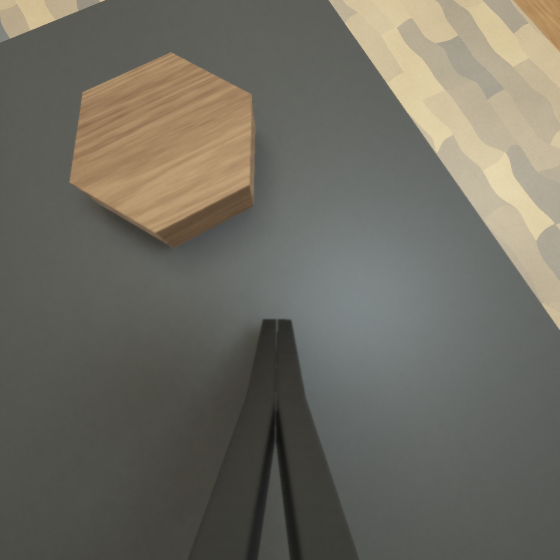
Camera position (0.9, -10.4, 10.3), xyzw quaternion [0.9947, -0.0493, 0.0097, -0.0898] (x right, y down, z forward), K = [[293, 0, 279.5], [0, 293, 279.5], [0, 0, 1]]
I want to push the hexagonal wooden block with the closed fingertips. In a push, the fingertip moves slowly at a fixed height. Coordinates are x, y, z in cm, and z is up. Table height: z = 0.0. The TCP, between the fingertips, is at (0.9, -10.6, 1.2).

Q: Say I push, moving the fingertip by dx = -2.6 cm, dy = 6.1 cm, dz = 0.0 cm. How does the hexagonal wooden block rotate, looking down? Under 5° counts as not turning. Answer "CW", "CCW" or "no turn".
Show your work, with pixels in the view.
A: The push goes from (276, 340) to (183, 165).
In the view, it goes mostly up.
The center of mass is at (172, 152). Projected to the push's height, it's at (168, 145).
The push's line passes through the center of mass.
Pushing up, through the center of mass, slides it with almost no turn.
Answer: no turn

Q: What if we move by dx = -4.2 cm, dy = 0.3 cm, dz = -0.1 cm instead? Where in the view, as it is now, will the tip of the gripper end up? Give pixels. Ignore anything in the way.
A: (140, 343)

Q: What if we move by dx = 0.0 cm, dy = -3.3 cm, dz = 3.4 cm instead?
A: (295, 543)
